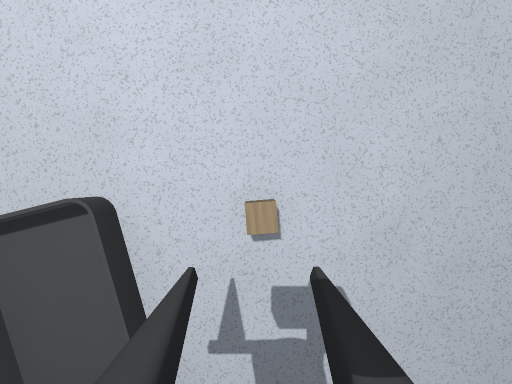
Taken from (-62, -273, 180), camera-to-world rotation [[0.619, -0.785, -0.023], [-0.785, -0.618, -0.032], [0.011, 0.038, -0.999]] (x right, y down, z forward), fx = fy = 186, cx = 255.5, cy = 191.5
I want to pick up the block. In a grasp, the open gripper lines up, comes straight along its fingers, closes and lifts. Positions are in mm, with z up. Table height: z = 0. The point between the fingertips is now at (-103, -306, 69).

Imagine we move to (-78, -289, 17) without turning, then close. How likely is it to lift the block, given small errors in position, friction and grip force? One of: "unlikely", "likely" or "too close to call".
likely

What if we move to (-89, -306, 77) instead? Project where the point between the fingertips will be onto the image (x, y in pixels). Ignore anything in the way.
(269, 260)

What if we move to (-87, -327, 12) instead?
(282, 242)

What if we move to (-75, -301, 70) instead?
(277, 231)

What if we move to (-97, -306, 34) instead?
(258, 245)

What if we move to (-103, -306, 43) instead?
(253, 256)

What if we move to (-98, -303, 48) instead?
(254, 250)

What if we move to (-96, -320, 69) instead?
(279, 276)

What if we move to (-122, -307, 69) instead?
(236, 296)
